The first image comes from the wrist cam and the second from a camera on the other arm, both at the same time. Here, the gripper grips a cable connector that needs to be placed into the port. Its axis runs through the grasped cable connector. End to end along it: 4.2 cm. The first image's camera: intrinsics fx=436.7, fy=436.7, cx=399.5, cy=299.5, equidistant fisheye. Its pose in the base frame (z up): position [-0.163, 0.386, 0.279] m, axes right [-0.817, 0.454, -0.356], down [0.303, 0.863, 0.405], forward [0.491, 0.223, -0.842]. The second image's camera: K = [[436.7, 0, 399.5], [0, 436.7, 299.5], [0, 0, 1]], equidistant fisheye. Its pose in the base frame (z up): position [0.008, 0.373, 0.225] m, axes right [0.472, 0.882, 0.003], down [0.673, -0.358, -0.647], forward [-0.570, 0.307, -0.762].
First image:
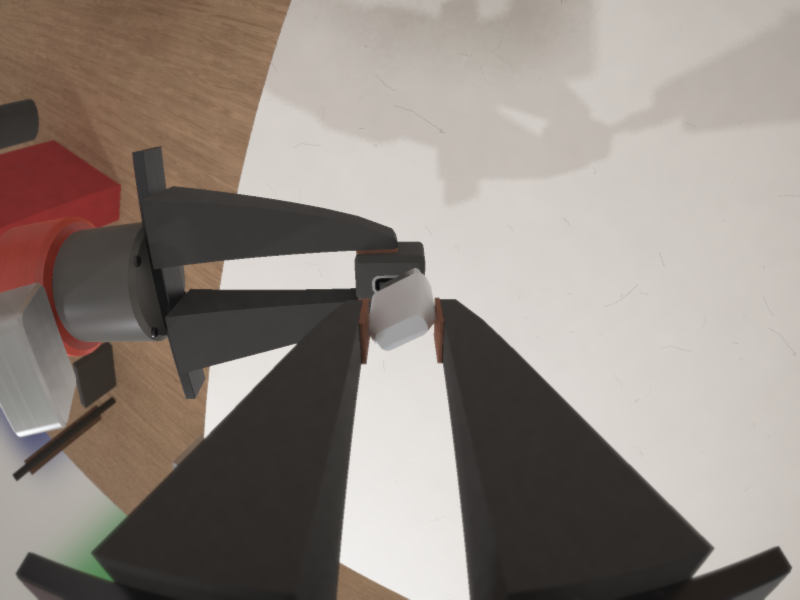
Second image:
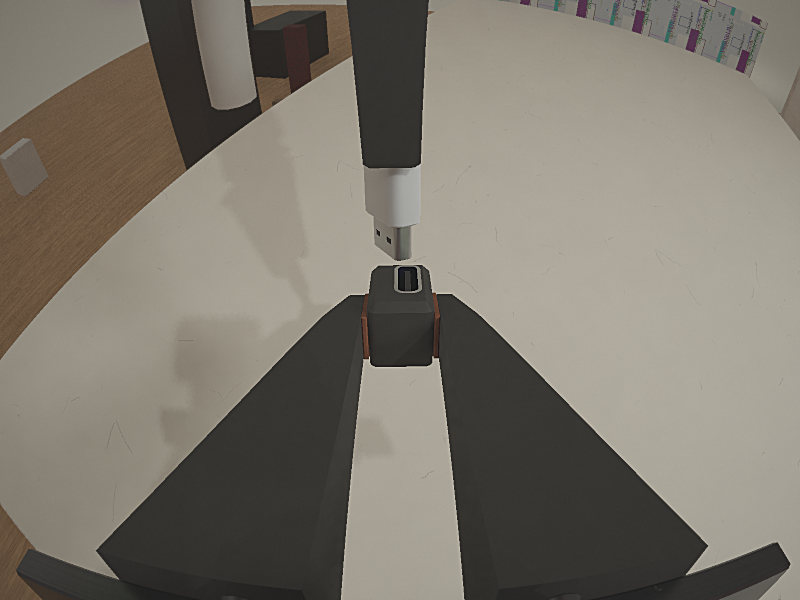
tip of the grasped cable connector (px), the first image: (401, 282)
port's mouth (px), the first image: (395, 285)
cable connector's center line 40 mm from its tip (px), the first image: (401, 330)
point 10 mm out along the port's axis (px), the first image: (395, 294)
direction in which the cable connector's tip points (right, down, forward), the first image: [0.00, -0.41, 0.91]
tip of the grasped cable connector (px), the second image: (392, 250)
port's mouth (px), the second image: (407, 278)
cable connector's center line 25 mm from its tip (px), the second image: (390, 172)
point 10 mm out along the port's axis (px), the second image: (407, 249)
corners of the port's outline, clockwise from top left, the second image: (397, 266), (416, 266), (418, 291), (397, 291)
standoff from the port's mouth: 0.85 cm
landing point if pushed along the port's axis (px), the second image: (393, 274)
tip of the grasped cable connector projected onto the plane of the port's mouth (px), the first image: (401, 274)
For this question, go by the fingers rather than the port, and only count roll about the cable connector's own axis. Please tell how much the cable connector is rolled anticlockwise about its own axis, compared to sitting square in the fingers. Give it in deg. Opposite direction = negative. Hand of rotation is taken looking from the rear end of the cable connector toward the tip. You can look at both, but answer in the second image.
+27
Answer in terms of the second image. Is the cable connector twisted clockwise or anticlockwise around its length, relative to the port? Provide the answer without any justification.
anticlockwise
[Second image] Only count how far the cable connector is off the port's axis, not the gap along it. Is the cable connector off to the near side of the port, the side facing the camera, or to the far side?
far
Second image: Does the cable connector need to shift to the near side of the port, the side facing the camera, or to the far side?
near
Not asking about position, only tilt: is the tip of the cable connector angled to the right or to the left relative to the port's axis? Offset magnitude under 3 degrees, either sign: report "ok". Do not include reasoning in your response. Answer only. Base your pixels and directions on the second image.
ok
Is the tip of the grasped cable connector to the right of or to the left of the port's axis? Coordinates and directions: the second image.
left
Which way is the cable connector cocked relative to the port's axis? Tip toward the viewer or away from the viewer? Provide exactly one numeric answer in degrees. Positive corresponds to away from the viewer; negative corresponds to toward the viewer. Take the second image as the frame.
-1
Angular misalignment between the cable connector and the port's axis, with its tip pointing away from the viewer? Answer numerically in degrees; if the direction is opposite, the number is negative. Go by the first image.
0
